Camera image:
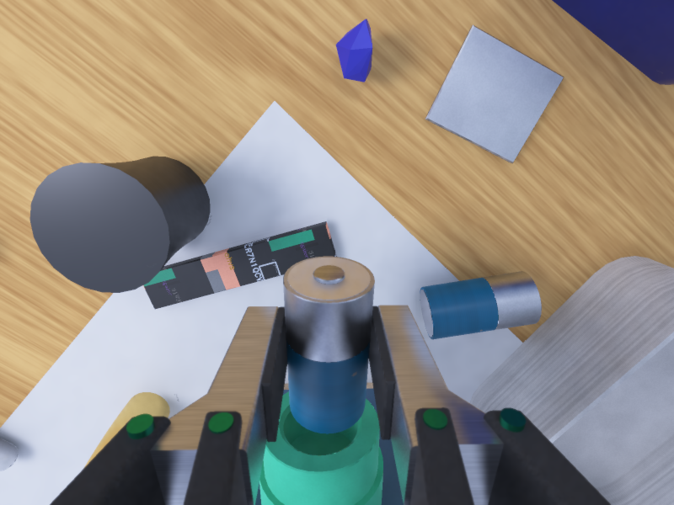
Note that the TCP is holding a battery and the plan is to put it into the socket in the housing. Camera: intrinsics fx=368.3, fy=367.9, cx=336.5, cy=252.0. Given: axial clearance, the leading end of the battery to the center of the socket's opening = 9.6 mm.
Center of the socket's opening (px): (320, 421)
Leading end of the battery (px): (327, 401)
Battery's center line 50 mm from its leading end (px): (329, 276)
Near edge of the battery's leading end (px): (328, 434)
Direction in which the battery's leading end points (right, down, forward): [-0.02, 0.89, 0.45]
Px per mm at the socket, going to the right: 2.8
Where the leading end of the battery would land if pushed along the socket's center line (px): (327, 423)
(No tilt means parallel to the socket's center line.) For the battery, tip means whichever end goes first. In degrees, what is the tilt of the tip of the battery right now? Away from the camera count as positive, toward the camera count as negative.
+8°
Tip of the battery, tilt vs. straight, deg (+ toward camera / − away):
-8°
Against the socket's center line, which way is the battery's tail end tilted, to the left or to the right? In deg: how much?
Right, 1°
